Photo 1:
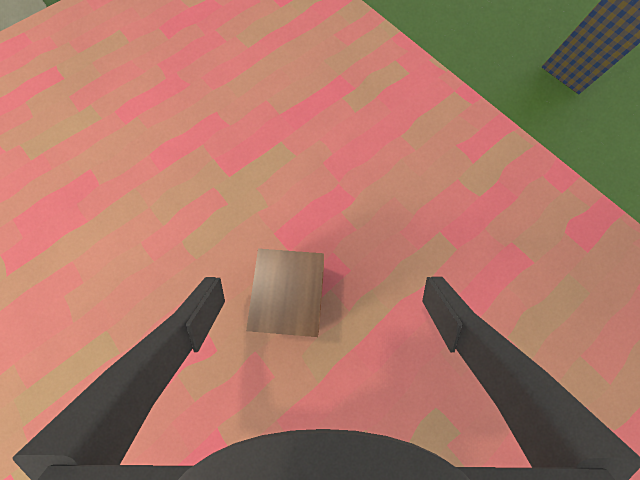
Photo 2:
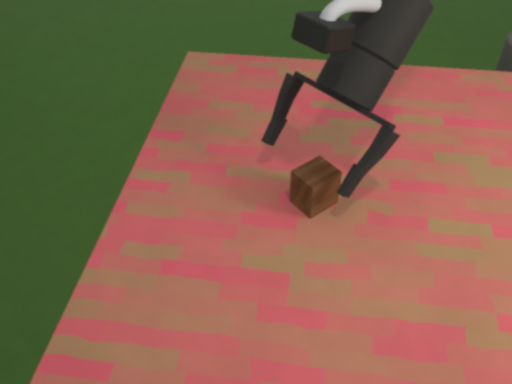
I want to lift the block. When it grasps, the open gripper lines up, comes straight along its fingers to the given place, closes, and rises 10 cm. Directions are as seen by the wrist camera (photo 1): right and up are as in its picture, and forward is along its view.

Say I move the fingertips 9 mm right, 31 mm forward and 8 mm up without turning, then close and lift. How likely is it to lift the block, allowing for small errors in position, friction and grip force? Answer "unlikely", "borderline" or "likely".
likely

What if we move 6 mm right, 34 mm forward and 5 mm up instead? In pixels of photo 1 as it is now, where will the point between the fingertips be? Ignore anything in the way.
(332, 271)

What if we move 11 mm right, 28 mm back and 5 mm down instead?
(350, 313)

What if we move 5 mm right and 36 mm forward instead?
(330, 279)

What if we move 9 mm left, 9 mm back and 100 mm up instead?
(305, 88)
